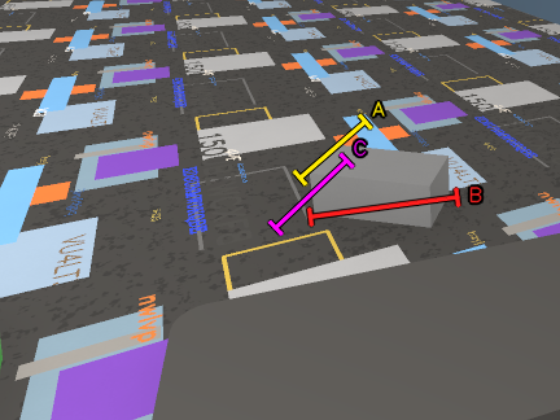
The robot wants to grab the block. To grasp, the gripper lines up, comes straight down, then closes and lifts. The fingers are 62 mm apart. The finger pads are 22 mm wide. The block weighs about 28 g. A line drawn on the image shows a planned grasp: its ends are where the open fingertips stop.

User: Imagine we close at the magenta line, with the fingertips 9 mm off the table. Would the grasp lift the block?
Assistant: Yes.
